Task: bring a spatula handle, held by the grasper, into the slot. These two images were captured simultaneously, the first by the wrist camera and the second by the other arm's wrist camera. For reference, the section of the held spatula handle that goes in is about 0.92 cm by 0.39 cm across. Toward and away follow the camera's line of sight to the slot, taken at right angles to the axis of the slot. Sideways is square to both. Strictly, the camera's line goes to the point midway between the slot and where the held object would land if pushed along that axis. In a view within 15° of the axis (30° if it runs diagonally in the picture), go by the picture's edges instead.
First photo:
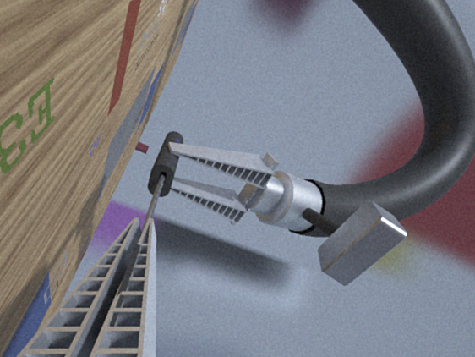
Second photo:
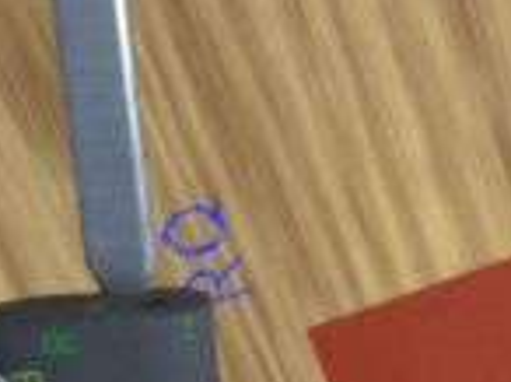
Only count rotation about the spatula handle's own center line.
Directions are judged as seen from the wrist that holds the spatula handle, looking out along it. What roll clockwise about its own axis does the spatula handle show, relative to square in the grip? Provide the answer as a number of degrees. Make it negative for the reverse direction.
19
